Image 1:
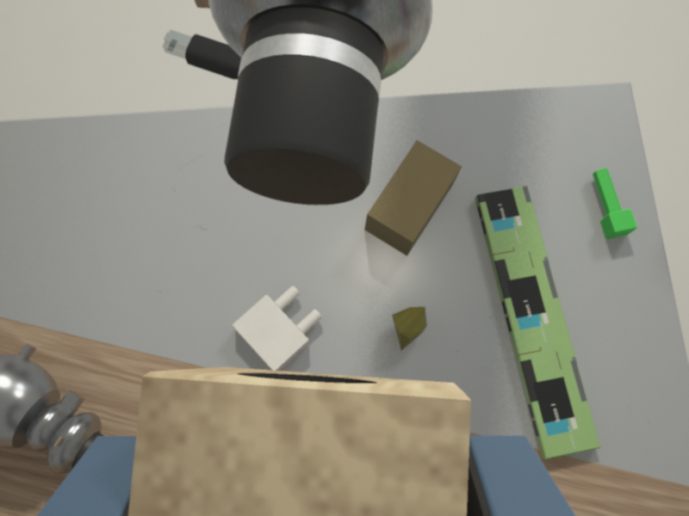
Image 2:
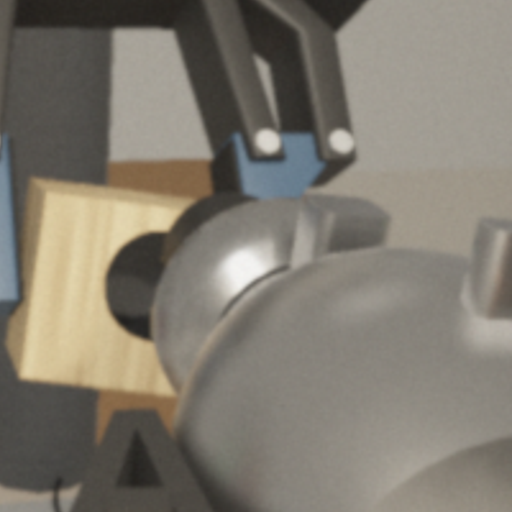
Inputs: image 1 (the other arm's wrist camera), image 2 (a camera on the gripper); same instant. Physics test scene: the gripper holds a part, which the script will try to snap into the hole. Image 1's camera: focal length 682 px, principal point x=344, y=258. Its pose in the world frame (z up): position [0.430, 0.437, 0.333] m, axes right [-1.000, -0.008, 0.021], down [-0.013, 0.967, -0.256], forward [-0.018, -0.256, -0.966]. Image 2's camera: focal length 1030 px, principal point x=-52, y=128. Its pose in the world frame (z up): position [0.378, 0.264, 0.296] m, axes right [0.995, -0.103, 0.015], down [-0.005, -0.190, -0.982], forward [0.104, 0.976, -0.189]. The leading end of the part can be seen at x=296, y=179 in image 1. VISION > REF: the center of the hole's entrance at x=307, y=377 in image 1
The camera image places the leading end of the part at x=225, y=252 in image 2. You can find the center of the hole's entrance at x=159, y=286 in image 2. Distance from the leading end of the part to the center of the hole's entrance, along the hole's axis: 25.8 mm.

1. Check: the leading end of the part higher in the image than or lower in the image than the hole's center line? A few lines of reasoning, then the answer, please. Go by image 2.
Tip at x=225, y=252, hole at x=159, y=286
Gap along the axis ≈ 25.8 mm
Pushed straight in, it lands at x=177, y=224
Its miss has a component of 61.4 px toward the top of the picture
Scale that way ≈ 5.72 px/mm
Offset = 61.4 / 5.72 = 10.7 mm
So: higher
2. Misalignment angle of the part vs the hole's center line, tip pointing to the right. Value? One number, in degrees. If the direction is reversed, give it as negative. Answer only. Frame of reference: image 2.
3
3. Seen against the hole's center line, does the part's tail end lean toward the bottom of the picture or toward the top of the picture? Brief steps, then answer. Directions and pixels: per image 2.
Tip at x=225, y=252
50 mm back along its center line: x=355, y=416
If it were straight, that would be at x=385, y=344
The difference has a component of 73.1 px toward the bottom of the picture
At about 9.84 px/mm, that's 73.1 / 9.84 = 7.4 mm
Its tail end leans asin(7.4 / 50) = 9° that way, so its tip points toward the top of the picture
So: down
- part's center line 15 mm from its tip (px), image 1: x=310, y=78
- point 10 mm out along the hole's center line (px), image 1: x=312, y=307
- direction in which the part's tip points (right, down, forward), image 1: [-0.11, 0.95, -0.28]
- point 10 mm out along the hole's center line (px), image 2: x=175, y=299
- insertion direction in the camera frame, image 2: [-0.05, -0.06, 1.00]
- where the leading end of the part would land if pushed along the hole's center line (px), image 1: x=281, y=380
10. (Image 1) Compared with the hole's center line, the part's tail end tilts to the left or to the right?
right
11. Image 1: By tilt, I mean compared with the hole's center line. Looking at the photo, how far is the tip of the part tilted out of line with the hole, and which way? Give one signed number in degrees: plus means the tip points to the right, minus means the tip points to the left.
-3°
